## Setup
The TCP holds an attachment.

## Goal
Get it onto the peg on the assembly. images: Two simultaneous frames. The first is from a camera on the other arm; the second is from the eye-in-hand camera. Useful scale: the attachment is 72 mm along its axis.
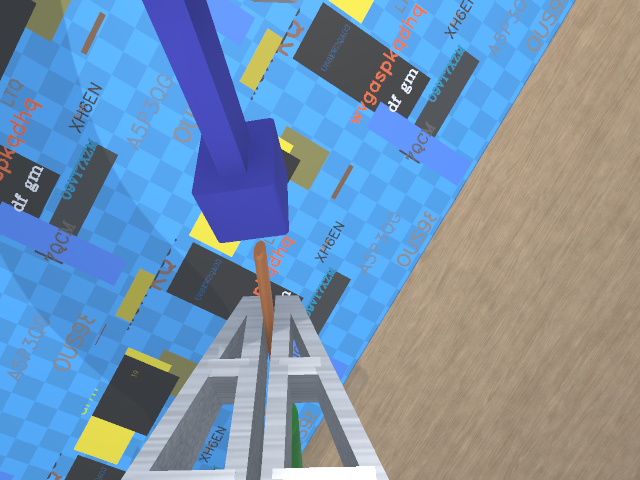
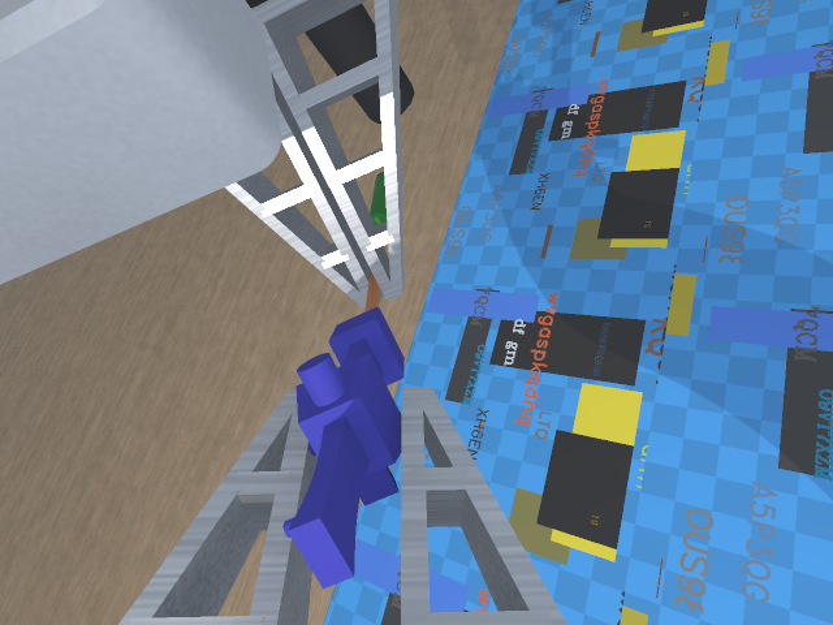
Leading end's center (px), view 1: (254, 205)
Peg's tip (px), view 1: (259, 248)
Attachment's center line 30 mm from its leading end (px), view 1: (187, 26)
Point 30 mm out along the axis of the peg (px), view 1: (236, 77)
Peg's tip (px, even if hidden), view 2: (370, 320)
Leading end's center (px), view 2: (370, 343)
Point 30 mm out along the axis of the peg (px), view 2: (361, 398)
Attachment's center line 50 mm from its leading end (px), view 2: (346, 447)
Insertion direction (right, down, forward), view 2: [0.00, -0.52, 0.86]
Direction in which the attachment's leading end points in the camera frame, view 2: [0.00, -0.25, 0.97]
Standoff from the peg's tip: 8.6 mm
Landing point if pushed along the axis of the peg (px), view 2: (372, 324)
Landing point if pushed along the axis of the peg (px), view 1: (259, 244)
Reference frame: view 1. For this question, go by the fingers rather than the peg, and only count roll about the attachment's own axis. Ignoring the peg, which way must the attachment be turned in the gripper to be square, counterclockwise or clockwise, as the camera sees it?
It must be turned clockwise in the gripper.
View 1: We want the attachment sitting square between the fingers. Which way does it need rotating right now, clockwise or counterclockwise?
It needs rotating clockwise, by 23°.
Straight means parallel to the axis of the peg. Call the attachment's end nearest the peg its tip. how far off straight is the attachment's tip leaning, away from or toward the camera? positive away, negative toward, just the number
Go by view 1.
+14°
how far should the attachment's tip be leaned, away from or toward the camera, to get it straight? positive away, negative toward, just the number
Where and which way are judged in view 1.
-14°
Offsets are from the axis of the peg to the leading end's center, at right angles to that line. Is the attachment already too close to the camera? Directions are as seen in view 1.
No
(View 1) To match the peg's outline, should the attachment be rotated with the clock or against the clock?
with
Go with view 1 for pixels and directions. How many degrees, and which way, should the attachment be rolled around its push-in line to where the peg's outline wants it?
2° clockwise.
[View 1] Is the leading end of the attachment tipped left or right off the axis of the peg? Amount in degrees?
Right, 9°
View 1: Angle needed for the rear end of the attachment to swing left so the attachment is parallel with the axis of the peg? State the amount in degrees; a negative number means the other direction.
-9
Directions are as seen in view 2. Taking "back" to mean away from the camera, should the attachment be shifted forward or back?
forward
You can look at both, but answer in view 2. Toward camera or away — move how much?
1.0 mm toward the camera.
